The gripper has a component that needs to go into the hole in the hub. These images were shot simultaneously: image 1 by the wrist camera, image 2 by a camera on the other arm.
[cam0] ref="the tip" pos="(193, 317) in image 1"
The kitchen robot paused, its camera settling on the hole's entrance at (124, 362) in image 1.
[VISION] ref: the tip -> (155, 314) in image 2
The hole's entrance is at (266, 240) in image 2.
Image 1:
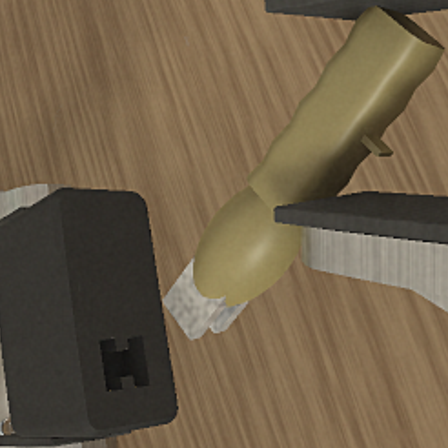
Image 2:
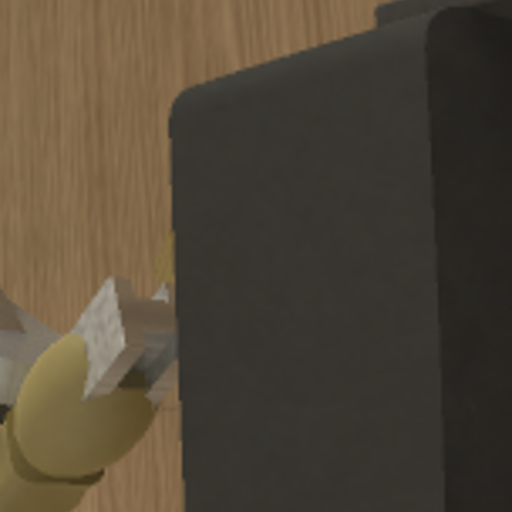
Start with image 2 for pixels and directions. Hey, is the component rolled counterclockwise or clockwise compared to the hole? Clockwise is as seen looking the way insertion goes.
Counterclockwise
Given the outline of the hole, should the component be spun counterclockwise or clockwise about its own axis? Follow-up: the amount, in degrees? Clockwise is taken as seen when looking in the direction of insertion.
8° clockwise
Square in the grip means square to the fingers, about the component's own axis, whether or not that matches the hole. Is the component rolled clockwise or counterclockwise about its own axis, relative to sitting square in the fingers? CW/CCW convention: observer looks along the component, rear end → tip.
Clockwise
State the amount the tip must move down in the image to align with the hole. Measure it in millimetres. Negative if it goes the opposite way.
-4
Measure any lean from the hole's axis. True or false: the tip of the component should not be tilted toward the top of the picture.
True
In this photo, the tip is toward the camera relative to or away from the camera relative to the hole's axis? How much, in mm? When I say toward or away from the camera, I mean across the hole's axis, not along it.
1 mm away
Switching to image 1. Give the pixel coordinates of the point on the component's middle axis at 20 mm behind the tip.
(292, 186)
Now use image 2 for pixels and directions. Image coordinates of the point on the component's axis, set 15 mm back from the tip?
(72, 422)
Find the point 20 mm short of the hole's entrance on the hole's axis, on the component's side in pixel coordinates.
(91, 268)
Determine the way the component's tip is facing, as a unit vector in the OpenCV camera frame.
[0.47, -0.48, -0.74]
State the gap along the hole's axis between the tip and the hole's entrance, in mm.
14
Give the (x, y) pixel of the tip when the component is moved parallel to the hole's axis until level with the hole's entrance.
(281, 302)
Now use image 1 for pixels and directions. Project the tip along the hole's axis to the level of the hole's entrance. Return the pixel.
(126, 333)
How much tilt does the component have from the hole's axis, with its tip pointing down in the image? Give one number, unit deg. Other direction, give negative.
30
